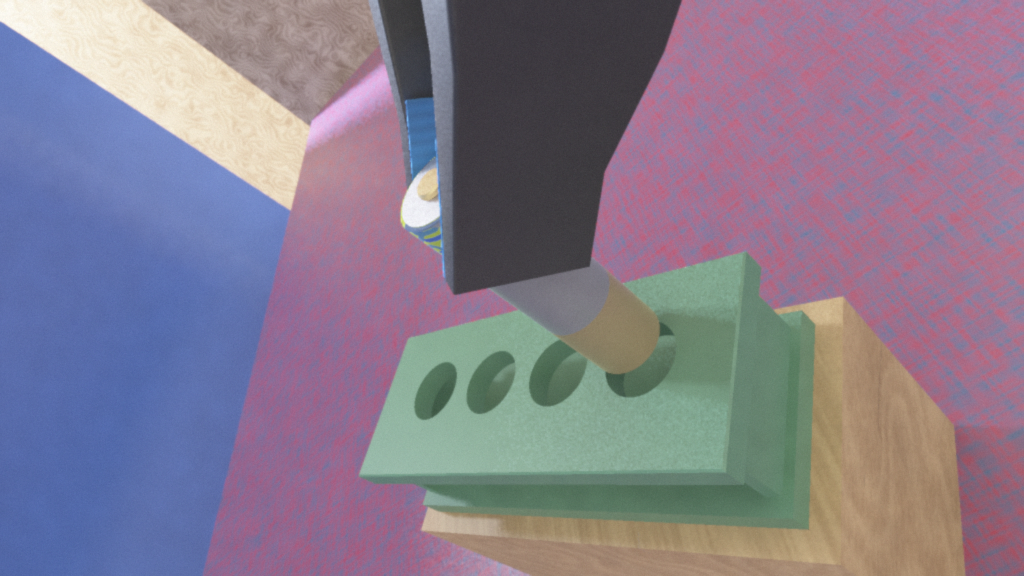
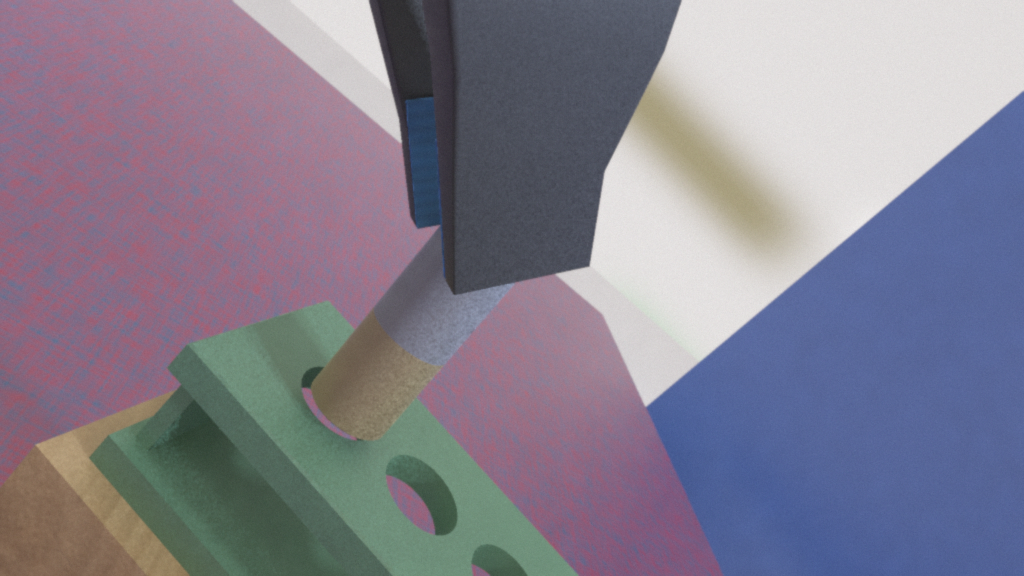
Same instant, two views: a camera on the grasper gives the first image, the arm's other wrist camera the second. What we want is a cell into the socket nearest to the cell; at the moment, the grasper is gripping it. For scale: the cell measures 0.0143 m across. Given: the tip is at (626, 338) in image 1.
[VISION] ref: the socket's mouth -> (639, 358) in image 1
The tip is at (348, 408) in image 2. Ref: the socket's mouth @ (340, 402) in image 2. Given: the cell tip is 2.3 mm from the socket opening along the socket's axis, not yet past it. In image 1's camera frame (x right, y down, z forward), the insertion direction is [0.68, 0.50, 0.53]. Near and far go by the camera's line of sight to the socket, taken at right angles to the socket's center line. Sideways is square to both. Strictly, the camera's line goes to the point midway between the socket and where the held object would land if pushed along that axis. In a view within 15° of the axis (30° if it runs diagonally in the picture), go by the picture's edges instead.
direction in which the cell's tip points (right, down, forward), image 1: [0.63, 0.47, 0.62]
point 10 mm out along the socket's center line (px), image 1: (605, 332)
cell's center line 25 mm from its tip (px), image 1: (543, 273)
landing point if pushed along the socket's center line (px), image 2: (339, 417)
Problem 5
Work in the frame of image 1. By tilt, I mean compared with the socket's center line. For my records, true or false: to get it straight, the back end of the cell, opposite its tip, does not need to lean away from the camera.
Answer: False
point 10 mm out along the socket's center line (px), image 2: (378, 364)
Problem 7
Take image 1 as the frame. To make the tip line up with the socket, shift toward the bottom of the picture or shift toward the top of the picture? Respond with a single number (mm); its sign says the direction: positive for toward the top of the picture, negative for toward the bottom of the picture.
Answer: -1.4
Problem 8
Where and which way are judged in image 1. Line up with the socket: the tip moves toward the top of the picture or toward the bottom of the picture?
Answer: down
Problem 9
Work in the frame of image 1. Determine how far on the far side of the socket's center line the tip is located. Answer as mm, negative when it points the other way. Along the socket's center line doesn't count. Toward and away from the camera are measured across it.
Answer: 3.5
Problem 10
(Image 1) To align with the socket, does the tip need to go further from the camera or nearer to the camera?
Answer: nearer
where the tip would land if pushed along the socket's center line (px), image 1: (633, 344)
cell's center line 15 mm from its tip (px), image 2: (404, 341)
